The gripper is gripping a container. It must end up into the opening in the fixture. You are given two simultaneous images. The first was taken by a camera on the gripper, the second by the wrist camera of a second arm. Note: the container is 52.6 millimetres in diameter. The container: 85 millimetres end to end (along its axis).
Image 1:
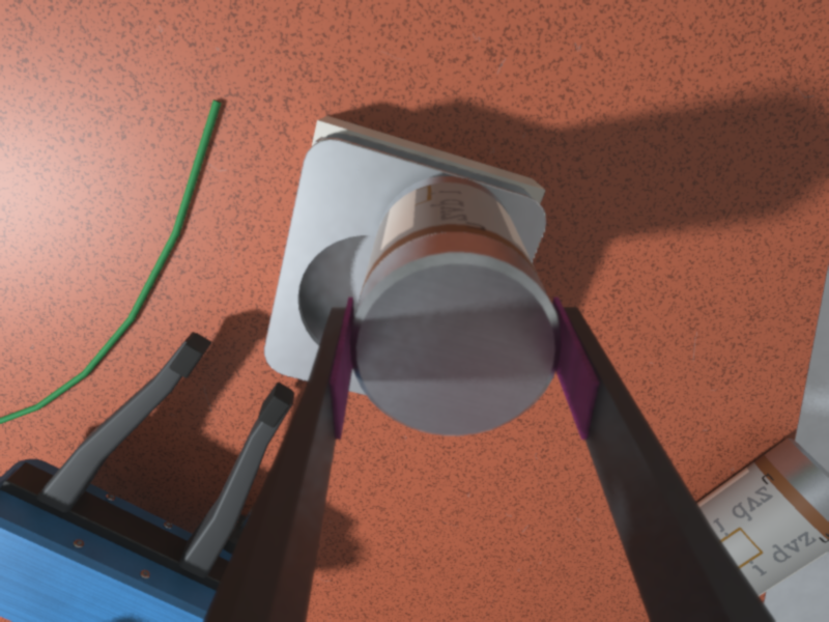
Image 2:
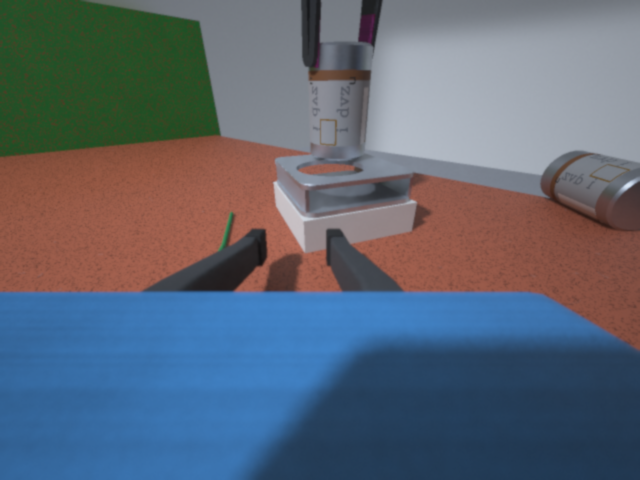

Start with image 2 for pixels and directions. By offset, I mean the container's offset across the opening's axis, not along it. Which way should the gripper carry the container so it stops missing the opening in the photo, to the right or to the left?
It should carry it to the left.
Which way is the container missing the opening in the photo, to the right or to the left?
It's missing it to the right.
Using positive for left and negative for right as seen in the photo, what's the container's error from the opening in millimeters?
-5.9 mm
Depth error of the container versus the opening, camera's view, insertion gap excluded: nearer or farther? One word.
farther
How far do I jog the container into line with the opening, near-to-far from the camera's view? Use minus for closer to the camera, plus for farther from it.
-40.0 mm
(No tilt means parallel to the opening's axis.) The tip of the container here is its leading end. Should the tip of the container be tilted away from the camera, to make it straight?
No
